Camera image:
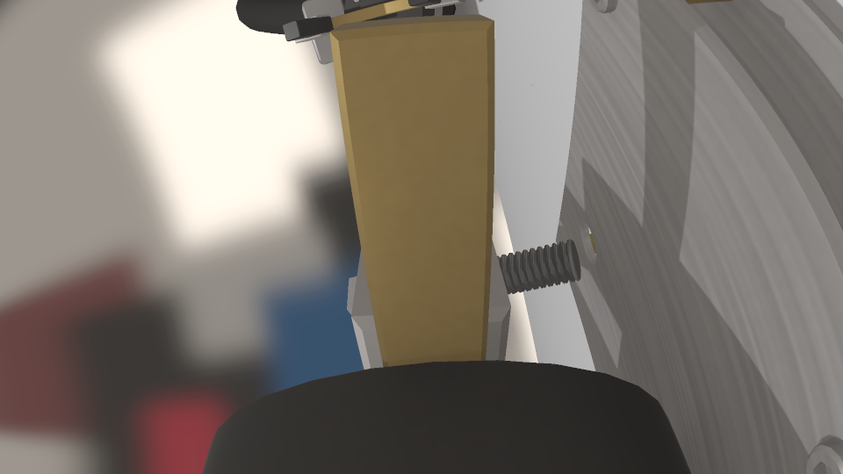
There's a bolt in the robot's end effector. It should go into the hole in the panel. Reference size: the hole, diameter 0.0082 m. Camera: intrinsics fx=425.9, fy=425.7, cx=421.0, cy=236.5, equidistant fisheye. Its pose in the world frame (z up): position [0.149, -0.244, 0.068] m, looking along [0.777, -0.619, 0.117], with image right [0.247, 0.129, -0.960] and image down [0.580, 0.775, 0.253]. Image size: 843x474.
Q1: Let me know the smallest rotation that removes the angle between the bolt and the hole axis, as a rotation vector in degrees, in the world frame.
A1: [-14, -17, 0]
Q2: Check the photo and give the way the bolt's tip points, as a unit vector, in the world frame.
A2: [-0.28, 0.23, -0.93]
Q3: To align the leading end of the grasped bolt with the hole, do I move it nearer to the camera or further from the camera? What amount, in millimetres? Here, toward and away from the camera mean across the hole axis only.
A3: Further, 0.5 mm
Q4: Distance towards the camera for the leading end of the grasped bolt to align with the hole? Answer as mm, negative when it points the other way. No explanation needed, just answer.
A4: -0.5
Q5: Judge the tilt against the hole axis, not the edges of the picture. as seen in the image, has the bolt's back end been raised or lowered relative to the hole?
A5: it's been raised.
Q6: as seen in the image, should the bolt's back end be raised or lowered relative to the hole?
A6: it should be lowered.
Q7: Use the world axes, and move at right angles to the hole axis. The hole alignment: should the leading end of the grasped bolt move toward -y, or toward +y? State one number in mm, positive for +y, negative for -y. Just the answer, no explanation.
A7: -2.3
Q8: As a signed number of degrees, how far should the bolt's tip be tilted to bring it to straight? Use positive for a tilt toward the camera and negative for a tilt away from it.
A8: -21°
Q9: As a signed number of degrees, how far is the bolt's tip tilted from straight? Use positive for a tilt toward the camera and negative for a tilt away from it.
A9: +21°
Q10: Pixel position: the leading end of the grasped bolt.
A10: (576, 259)
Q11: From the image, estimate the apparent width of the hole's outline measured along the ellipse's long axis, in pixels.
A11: 45 px
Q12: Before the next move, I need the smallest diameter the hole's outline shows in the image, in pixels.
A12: 11 px
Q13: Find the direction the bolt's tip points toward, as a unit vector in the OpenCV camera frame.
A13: [0.85, -0.22, -0.47]
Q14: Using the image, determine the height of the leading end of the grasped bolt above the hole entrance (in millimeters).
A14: 3.1 mm
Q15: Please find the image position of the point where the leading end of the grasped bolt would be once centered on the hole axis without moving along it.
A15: (572, 247)
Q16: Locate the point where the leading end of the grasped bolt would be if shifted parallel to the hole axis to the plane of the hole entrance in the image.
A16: (592, 255)
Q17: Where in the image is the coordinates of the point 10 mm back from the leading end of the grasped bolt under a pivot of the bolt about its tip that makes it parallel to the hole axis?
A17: (523, 274)
